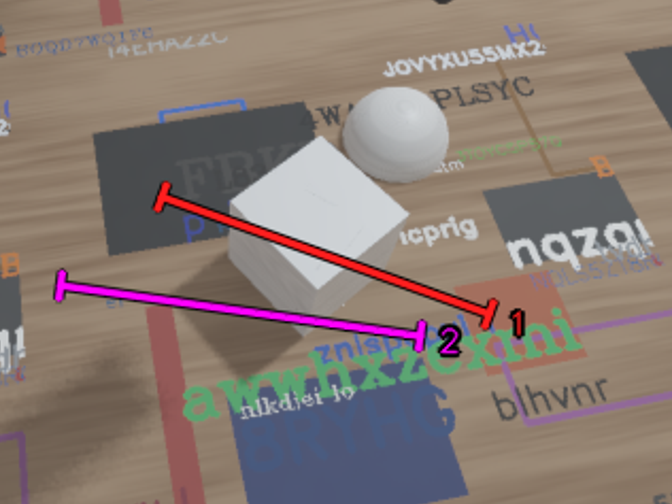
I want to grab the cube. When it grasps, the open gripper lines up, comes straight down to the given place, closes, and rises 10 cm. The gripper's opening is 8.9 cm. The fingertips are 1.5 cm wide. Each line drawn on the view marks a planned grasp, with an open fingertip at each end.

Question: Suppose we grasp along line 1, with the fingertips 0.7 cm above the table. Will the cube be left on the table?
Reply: No
